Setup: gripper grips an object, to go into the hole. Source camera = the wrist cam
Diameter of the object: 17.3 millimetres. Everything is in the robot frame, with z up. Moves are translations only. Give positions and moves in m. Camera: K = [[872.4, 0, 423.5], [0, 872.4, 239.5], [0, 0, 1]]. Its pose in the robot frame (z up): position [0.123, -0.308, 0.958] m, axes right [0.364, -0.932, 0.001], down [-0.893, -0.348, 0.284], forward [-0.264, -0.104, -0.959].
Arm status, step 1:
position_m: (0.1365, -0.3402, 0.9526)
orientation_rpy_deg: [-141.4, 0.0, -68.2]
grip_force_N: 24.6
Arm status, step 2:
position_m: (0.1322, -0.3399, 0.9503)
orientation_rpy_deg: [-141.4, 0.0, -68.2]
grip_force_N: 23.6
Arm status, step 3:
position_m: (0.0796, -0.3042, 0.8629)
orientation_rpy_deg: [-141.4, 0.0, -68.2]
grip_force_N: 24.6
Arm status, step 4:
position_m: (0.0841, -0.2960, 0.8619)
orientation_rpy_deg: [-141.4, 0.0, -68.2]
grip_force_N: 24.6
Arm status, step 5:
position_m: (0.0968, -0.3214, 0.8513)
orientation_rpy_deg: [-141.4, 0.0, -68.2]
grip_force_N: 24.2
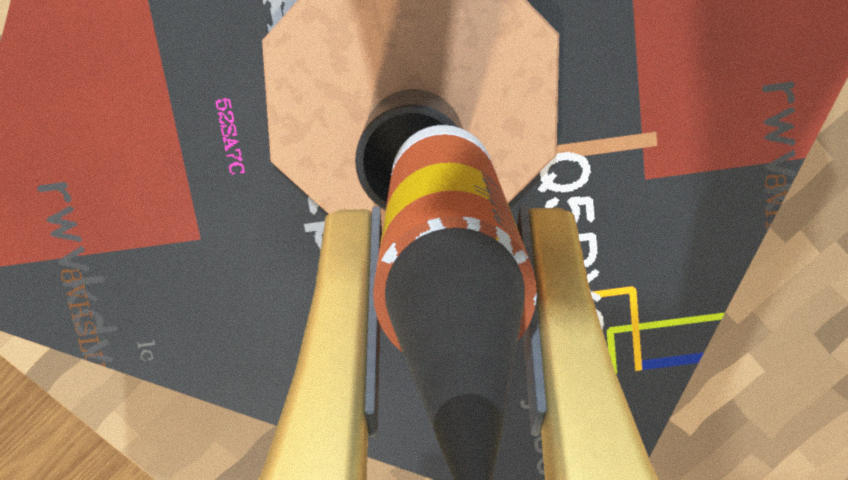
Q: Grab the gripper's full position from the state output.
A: (0.0968, -0.3214, 0.8513)
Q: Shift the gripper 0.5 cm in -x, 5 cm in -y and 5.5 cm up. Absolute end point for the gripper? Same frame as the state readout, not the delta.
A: (0.0918, -0.3714, 0.9063)
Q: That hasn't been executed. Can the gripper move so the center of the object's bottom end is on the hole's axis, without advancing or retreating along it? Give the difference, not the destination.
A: (-0.0018, 0.0050, 0.0000)
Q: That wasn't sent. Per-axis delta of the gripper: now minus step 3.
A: (0.0172, -0.0172, -0.0116)
